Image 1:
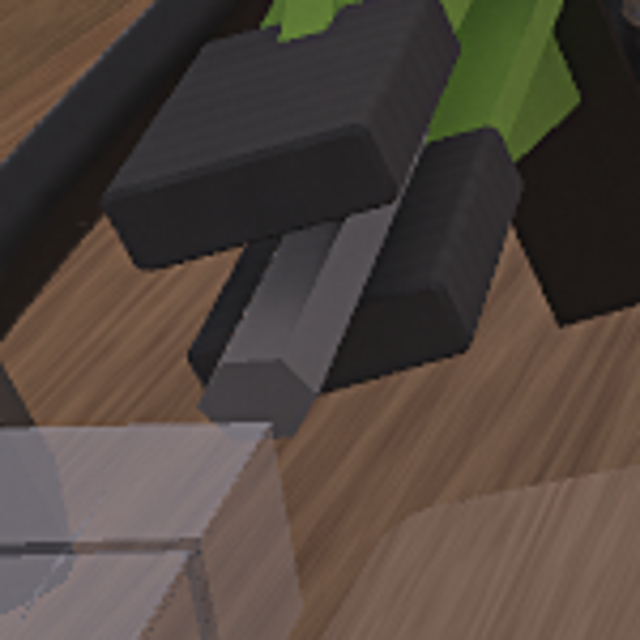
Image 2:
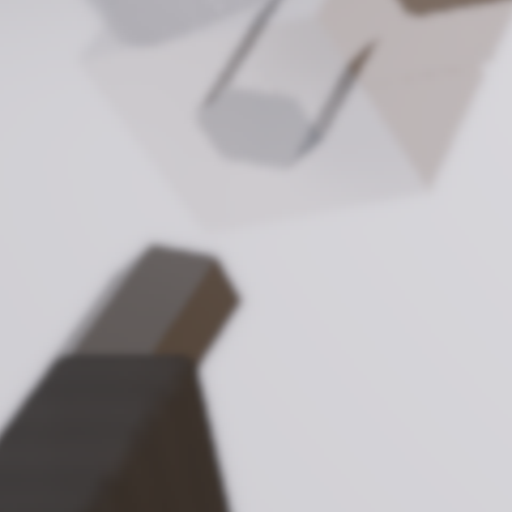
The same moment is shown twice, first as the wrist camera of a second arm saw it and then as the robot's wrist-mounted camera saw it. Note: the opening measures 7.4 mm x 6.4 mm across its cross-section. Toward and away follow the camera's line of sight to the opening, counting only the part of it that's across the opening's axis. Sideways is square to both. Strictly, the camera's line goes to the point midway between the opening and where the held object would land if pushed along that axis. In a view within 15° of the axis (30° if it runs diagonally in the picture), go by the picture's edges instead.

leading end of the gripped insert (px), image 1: (257,400)
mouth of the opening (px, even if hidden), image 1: (153,521)
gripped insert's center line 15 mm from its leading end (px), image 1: (317,271)
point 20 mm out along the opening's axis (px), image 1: (281,325)
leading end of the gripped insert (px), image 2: (178,287)
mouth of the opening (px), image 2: (258,128)
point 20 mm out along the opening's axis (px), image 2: (85,422)
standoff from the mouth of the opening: 8.8 mm
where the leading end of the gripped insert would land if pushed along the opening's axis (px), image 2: (248,168)
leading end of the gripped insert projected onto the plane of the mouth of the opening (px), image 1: (199,492)

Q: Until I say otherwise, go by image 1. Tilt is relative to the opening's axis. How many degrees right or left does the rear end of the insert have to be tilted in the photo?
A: 5° right.

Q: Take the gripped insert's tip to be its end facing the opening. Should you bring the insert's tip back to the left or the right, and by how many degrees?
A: The left, 5°

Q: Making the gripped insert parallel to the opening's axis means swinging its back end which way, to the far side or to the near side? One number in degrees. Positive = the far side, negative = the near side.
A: -4

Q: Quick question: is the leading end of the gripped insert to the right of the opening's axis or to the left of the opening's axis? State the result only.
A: right

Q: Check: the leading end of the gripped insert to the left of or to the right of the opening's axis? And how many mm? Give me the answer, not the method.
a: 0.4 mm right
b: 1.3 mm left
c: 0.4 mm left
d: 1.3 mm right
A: d

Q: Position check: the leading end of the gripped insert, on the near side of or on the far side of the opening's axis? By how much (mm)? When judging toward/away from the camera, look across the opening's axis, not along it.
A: near side, 3.4 mm

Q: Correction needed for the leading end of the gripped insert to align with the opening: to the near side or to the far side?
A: far side

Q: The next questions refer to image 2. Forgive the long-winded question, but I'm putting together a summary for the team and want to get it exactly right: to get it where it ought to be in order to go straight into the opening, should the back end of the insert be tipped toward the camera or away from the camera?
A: Away

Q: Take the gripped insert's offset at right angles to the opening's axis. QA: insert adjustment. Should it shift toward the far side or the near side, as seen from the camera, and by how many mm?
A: Near side, 3.6 mm

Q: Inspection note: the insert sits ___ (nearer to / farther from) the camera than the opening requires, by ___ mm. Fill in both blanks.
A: Farther from, 3.6 mm
